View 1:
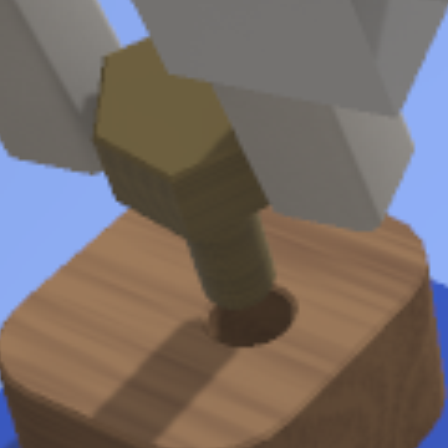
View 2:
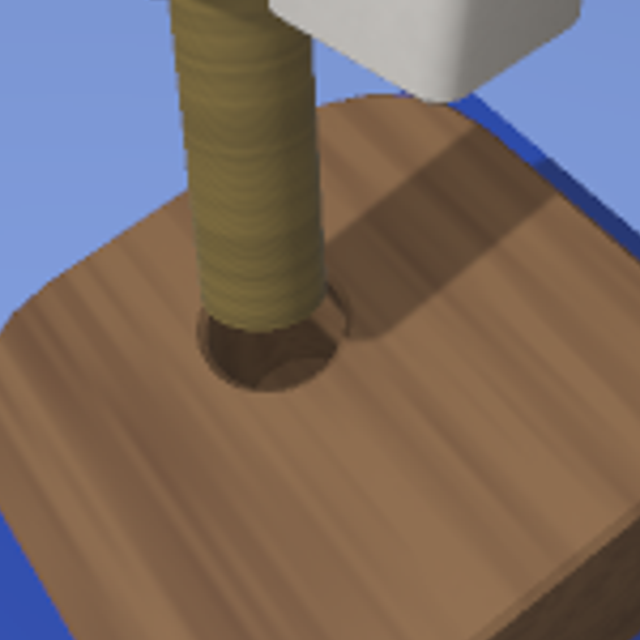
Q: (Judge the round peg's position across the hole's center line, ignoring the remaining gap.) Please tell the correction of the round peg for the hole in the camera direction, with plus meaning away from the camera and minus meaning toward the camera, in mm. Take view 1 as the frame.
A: -0.6 mm
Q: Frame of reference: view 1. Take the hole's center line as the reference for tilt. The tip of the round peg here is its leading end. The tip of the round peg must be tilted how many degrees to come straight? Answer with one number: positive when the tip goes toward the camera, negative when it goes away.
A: +22°
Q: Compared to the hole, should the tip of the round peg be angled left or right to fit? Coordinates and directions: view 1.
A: Left.
